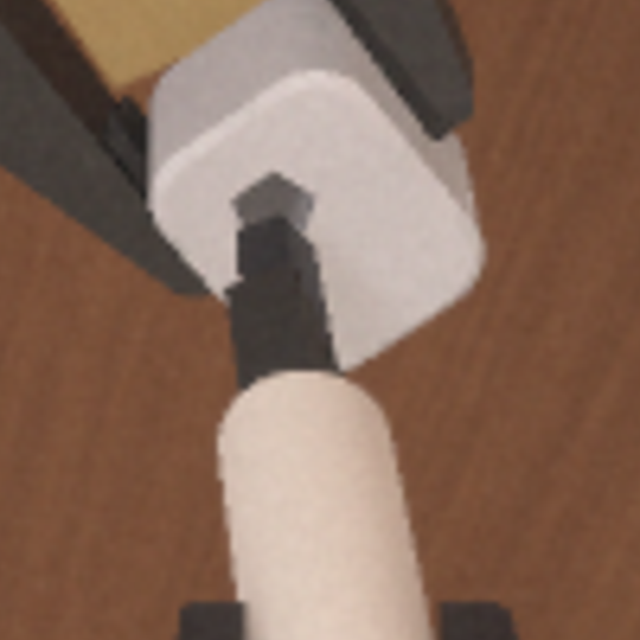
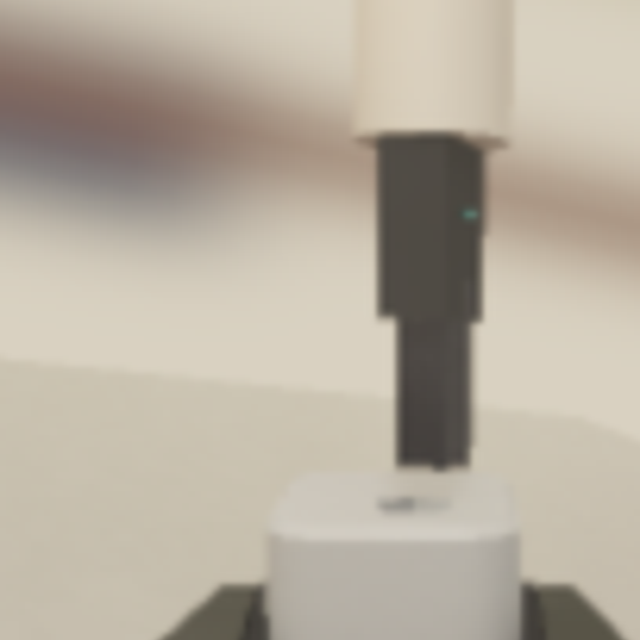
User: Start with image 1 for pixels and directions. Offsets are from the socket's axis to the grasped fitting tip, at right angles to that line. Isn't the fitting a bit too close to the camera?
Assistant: No
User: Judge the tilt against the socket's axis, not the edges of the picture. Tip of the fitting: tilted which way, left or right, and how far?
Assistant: 2.9° to the left
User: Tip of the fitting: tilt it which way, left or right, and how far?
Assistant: 2.9° to the right
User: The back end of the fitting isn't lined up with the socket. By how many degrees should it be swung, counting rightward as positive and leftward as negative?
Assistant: -2.9°
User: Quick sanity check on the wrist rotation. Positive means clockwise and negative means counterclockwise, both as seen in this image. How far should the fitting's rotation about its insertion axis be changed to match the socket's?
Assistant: -15.7°
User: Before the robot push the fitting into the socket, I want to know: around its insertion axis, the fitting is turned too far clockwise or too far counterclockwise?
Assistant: Too far clockwise
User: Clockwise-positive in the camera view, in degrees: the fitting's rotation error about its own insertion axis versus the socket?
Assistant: 15.7°
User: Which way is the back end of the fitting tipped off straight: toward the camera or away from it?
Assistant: The back end is tipped away from the camera.
